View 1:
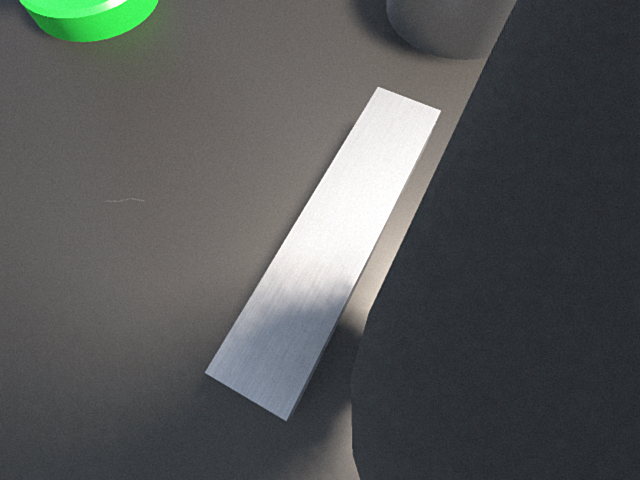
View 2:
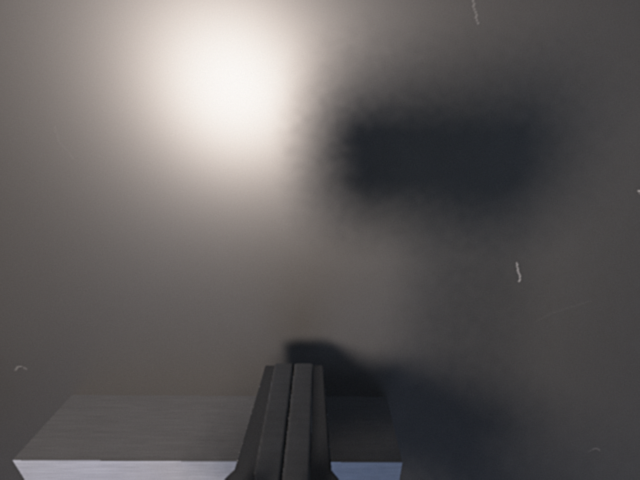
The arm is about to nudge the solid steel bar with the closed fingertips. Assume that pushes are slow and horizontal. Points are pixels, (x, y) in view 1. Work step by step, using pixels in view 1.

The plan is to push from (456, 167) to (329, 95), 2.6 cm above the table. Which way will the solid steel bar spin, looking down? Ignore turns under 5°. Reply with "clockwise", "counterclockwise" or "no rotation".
Center of mass: (339, 235)
Looking along the push, its line passes 6.0 cm right of the center of mass.
Pushing on the right turns it counterclockwise.
Answer: counterclockwise
